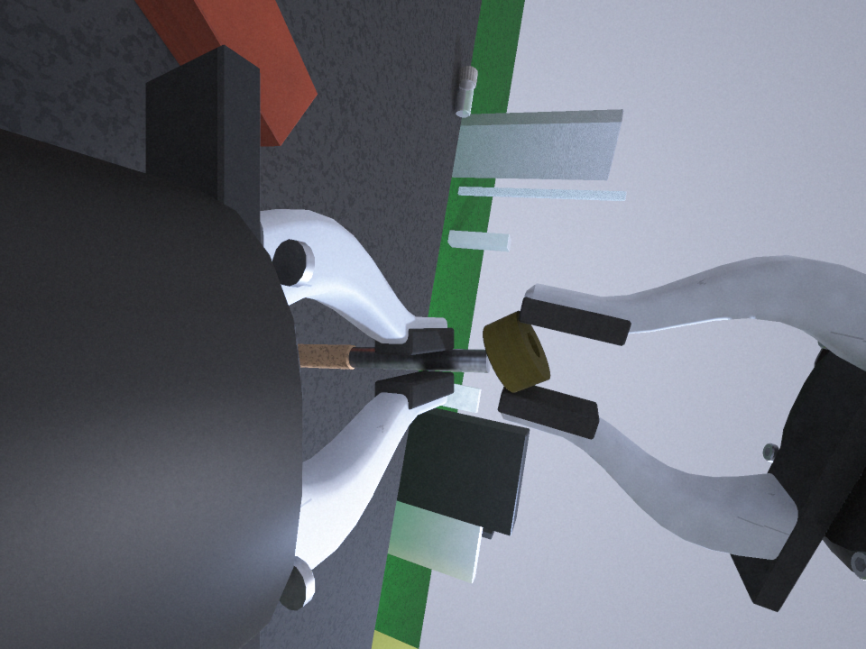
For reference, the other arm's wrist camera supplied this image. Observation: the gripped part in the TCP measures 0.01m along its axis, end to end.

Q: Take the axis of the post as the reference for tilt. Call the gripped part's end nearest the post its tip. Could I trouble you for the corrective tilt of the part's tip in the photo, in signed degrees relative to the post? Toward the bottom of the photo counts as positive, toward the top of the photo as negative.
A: -23.2°
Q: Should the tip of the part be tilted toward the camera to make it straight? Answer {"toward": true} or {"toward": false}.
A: {"toward": true}
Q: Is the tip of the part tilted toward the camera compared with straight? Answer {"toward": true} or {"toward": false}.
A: {"toward": false}
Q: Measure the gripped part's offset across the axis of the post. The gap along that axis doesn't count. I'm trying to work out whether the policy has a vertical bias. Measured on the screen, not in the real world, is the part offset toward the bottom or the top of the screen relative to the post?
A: Top
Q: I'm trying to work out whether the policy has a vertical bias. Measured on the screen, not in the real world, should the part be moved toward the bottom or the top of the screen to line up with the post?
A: Bottom
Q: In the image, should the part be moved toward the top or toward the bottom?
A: Bottom
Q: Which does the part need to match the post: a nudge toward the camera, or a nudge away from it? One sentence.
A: It needs a nudge away from the camera.
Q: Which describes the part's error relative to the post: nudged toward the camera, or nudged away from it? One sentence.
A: It's nudged toward the camera.
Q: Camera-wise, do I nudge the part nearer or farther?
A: farther
